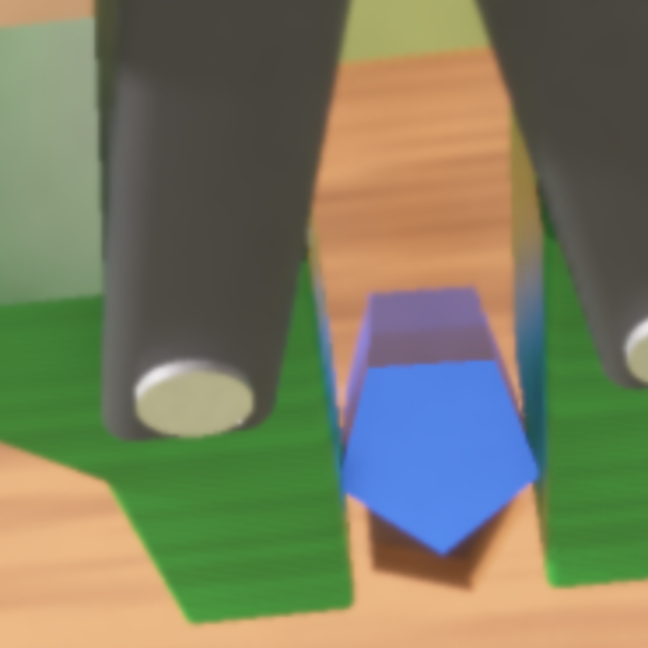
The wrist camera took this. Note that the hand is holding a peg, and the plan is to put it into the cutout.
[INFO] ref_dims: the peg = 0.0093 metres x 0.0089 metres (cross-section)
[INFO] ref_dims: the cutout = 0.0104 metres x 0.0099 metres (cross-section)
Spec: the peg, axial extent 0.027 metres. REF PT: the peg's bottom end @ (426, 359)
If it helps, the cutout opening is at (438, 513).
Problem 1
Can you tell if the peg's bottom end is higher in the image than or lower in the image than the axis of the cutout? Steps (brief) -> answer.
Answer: Tip at (426, 359), cutout at (438, 513)
Gap along the axis ≈ 11.6 mm
Pushed straight in, it lands at (420, 330)
Its miss has a component of 182.0 px toward the top of the picture
Scale that way ≈ 16.22 px/mm
Offset = 182.0 / 16.22 = 11.2 mm
So: higher
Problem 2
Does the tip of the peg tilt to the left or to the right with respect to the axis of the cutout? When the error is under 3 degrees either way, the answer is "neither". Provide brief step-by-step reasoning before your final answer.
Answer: Tip at (426, 359)
20 mm back along its center line: (433, 423)
If it were straight, that would be at (440, 422)
The difference has a component of 6.7 px to the left
At about 20.7 px/mm, that's 6.7 / 20.7 = 0.3 mm
Its rear end leans asin(0.3 / 20) = 1° that way, so its tip points to the right
So: neither
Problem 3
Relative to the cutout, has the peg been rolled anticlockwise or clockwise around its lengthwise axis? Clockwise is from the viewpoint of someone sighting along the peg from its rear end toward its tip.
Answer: clockwise
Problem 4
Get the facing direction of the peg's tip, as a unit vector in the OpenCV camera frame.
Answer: [0.06, -0.18, 0.98]
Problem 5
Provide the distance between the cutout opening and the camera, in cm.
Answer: 16.0 cm
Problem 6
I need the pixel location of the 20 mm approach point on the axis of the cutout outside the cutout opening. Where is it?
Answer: (452, 591)
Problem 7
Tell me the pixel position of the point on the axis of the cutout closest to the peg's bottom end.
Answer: (446, 555)
